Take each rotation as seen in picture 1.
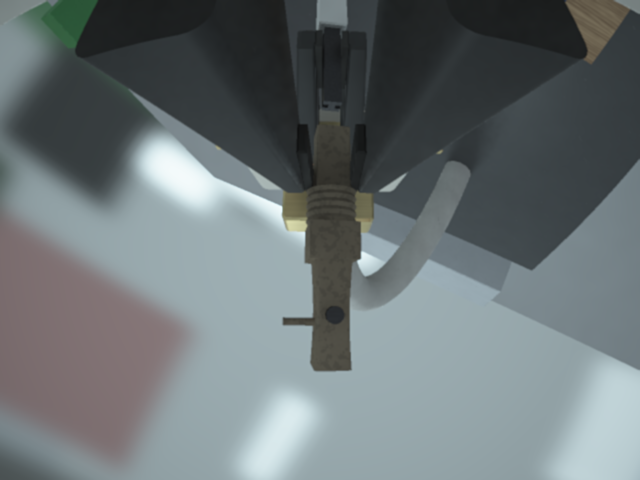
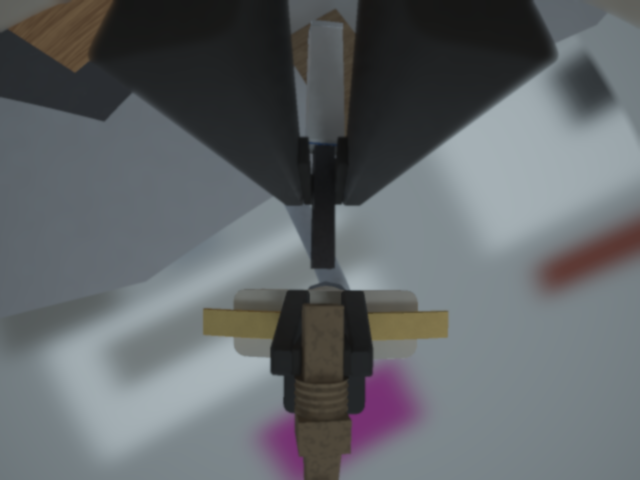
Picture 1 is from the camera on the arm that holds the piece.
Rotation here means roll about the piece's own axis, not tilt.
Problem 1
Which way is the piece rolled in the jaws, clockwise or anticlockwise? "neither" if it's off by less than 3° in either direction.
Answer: Clockwise
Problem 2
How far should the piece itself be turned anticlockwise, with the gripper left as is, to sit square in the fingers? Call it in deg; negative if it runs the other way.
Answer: 9
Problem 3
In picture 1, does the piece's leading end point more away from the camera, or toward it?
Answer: Away
